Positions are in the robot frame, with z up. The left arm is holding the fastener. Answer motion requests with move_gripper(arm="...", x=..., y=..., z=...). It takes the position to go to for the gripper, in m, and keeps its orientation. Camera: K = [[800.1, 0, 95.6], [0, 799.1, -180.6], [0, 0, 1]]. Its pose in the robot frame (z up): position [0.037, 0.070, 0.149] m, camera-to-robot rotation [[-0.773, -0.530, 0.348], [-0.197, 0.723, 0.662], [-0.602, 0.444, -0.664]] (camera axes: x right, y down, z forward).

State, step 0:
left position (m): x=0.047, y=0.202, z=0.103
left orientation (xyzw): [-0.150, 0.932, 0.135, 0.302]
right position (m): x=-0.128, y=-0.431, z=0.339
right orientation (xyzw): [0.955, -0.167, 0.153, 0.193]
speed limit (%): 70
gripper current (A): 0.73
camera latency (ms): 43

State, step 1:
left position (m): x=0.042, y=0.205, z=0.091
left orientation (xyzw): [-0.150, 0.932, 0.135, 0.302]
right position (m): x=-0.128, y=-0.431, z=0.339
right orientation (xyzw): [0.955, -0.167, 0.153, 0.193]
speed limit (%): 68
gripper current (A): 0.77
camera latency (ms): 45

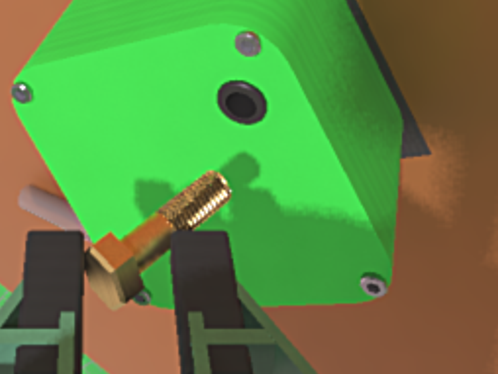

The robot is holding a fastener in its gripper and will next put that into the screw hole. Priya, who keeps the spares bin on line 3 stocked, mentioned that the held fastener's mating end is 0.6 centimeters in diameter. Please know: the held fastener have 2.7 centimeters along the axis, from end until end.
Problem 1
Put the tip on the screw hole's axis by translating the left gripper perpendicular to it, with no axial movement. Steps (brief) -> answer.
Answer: Now at x=0.042, y=0.205, z=0.091
Move by x=0.000, y=0.002, z=0.000
x: 0.042 + 0.000 = 0.042
y: 0.205 + 0.002 = 0.207
z: 0.091 + 0.000 = 0.091
Answer: move_gripper(arm="left", x=0.042, y=0.207, z=0.091)

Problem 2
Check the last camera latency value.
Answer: 45 ms
